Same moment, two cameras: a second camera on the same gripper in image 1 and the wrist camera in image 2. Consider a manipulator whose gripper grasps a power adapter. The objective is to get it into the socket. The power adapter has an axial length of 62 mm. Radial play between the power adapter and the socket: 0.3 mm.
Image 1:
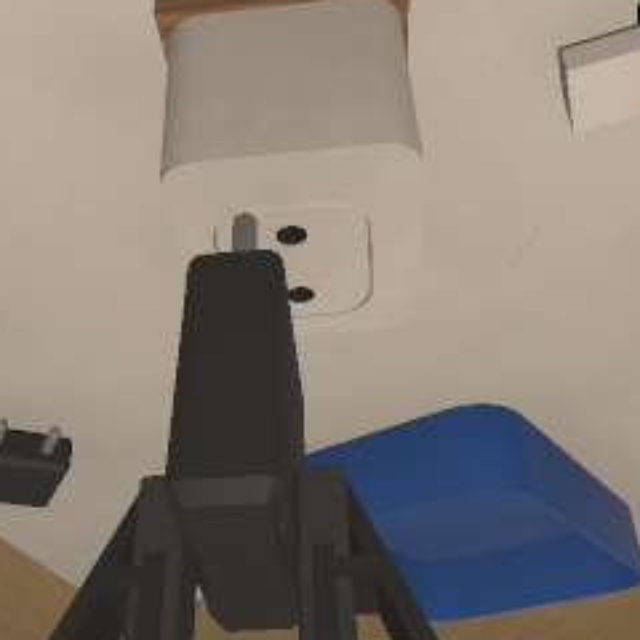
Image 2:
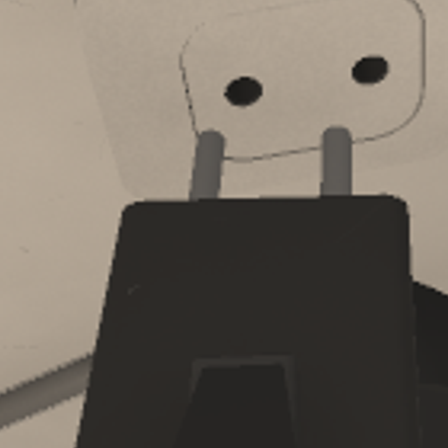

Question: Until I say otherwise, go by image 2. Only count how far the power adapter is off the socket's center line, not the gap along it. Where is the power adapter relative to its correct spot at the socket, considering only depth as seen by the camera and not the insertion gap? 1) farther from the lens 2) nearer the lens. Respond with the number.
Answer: 1
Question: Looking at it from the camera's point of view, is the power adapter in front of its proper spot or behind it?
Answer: behind
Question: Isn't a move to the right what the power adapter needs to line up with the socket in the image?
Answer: Yes
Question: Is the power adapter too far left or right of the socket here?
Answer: left
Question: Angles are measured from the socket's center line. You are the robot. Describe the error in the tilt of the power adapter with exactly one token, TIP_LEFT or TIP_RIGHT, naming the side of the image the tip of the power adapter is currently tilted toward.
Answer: TIP_RIGHT
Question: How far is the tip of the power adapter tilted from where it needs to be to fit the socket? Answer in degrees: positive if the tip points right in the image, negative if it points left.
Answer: +11°
